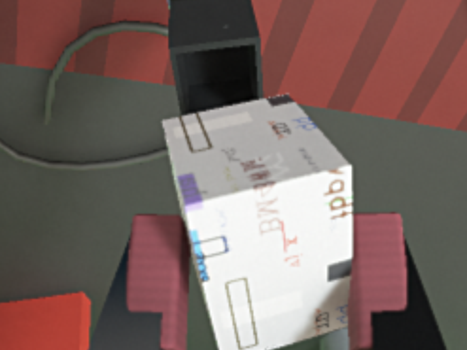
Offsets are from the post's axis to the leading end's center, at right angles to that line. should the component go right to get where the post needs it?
no

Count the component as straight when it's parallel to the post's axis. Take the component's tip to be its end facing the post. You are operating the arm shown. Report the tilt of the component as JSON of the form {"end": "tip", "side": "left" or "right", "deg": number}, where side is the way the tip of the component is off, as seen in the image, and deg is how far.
{"end": "tip", "side": "left", "deg": 9}

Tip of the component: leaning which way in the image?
Left

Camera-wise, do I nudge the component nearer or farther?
nearer

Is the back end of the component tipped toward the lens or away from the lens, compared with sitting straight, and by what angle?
Toward the lens, 16°

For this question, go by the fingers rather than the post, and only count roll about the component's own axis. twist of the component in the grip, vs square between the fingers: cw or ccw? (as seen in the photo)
ccw
